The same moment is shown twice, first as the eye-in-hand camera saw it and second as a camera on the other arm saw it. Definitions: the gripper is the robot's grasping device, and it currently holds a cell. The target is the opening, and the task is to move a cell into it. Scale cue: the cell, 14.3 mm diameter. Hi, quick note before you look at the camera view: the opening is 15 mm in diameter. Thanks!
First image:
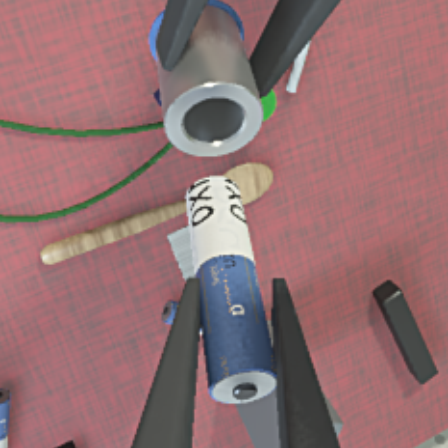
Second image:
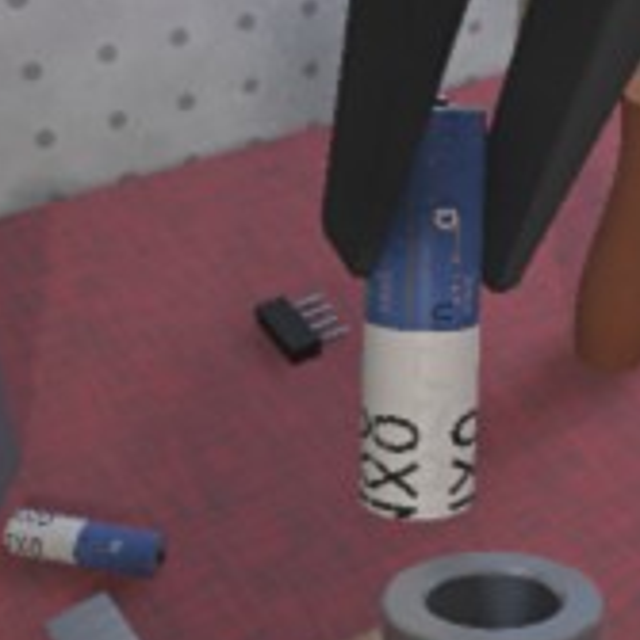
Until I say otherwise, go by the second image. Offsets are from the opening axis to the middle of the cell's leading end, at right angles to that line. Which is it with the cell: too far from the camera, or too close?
Too far from the camera, 21 mm.
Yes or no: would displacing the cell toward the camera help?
Yes
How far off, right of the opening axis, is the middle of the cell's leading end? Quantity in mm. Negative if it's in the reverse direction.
-9
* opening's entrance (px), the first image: [214, 122]
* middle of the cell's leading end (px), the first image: [212, 194]
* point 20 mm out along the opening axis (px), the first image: [227, 185]
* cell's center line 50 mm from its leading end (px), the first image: [244, 388]
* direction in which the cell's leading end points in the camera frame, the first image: [-0.14, -0.61, 0.78]
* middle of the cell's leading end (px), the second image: [416, 500]
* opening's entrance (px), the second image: [493, 595]
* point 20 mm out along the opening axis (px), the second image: [496, 422]
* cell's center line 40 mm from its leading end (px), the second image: [425, 189]
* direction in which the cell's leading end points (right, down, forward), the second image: [-0.04, 0.98, 0.20]
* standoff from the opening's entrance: 3 mm
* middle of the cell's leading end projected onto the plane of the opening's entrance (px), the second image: [416, 523]
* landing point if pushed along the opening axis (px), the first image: [211, 184]
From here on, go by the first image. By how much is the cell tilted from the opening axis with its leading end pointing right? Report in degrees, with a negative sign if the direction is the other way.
+1
